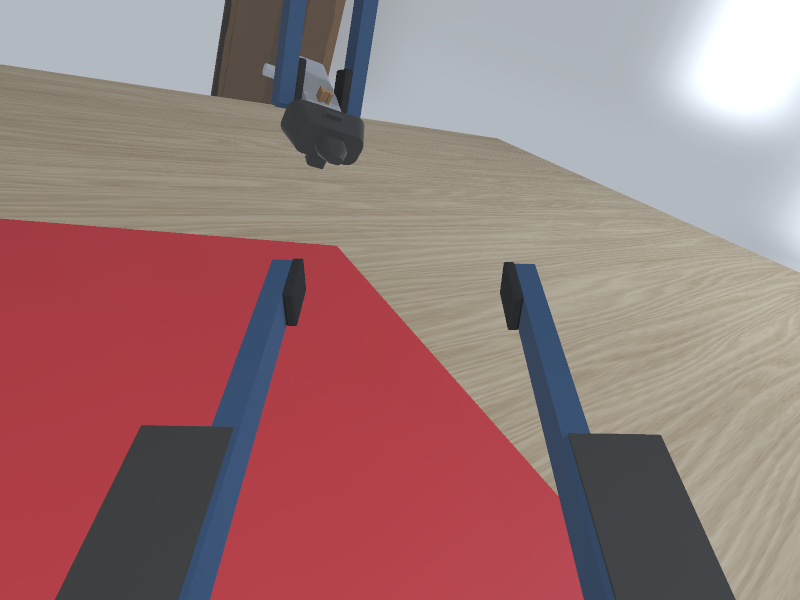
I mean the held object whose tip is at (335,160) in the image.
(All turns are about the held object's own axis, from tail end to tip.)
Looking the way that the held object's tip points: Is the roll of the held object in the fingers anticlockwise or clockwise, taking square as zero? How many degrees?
6° anticlockwise
